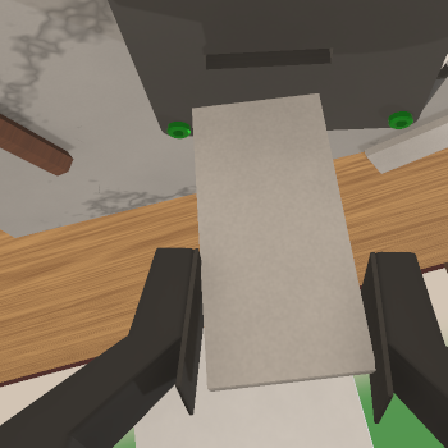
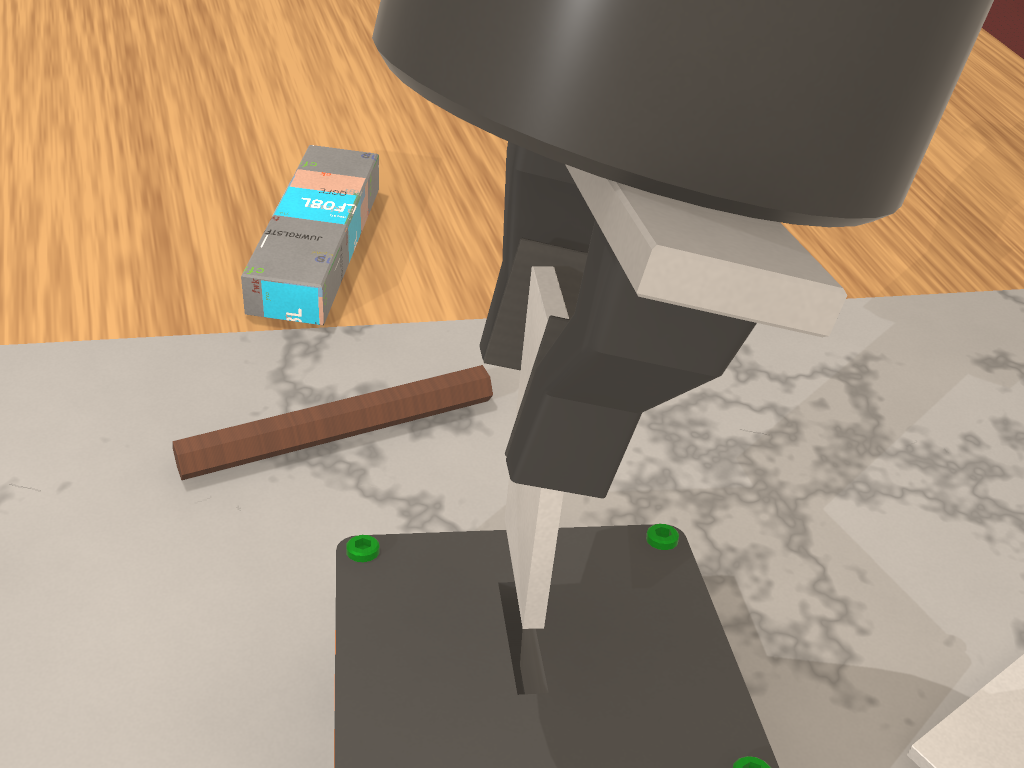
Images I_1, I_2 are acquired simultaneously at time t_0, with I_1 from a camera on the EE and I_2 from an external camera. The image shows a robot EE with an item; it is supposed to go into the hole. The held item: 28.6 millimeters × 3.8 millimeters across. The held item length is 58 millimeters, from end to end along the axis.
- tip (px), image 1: [255, 104]
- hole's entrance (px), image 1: [267, 59]
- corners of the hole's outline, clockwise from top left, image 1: [202, 54], [333, 48], [331, 63], [205, 69]
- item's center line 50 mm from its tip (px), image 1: [285, 334]
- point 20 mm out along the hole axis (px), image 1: [271, 131]
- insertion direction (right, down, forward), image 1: [-0.01, -0.88, 0.48]
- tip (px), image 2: [523, 571]
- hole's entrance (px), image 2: [521, 634]
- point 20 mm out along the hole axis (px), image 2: [528, 552]
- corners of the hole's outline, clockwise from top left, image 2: [498, 582], [526, 581], [548, 693], [517, 694]
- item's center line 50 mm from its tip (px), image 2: [550, 350]
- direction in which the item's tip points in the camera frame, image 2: [-0.08, 0.81, 0.58]
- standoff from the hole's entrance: 13 mm
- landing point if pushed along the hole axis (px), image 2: [519, 623]
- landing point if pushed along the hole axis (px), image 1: [254, 60]
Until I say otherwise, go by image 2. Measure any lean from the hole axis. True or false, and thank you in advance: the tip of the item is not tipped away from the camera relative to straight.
False
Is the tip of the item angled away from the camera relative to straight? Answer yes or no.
yes
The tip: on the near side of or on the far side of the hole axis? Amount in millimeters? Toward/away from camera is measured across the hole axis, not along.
far side, 3 mm
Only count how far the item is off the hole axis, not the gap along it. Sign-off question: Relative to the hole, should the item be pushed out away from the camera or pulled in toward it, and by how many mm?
In toward the camera, 3 mm
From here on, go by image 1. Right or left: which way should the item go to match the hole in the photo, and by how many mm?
Right, 3 mm
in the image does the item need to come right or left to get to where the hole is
right
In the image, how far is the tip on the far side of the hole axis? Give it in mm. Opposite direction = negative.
0
